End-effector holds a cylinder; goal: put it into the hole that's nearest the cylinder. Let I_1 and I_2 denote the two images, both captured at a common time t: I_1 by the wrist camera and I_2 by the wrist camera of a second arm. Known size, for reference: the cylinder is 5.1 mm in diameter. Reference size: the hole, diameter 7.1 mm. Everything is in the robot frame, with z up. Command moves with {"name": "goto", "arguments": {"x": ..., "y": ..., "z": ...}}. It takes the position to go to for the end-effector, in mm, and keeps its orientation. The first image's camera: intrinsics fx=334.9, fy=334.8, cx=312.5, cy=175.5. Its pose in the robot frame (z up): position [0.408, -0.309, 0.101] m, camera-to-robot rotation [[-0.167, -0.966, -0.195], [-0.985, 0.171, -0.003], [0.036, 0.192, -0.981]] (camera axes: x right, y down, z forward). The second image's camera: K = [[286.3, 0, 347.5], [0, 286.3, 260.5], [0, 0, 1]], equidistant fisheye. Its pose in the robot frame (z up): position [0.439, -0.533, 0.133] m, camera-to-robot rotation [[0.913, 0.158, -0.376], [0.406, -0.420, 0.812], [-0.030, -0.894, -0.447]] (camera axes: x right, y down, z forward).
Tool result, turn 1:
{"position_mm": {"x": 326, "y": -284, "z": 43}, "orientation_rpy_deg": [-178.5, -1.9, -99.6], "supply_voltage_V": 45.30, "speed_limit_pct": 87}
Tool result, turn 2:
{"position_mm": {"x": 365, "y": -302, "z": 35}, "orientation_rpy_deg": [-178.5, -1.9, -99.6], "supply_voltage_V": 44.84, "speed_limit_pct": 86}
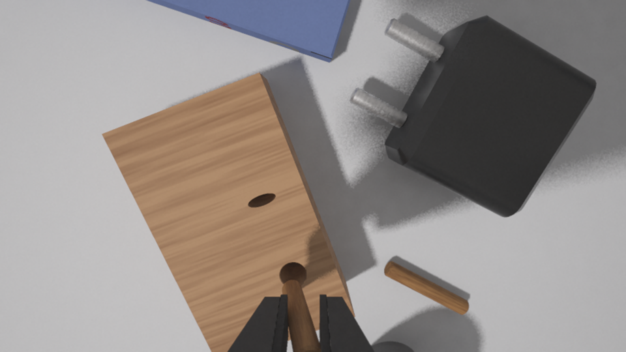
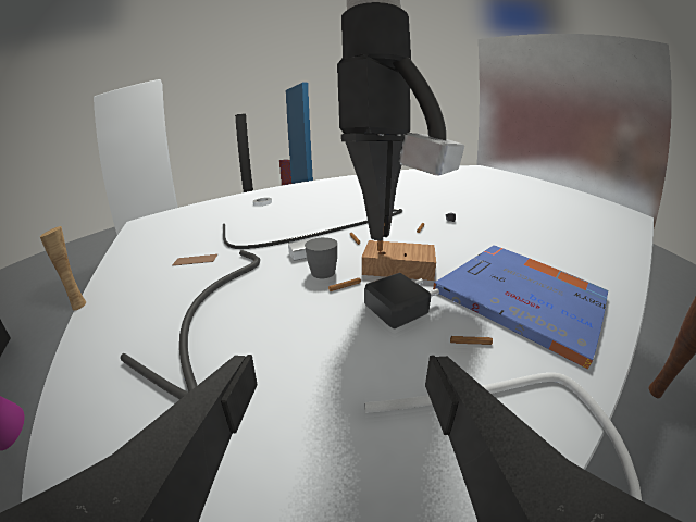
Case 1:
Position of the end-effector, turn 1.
{"x": 326, "y": -284, "z": 43}
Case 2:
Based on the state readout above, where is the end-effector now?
{"x": 365, "y": -302, "z": 35}
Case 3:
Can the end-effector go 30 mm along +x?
{"name": "goto", "arguments": {"x": 395, "y": -302, "z": 35}}
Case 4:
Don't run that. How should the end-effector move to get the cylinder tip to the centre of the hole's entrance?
{"name": "goto", "arguments": {"x": 368, "y": -303, "z": 33}}
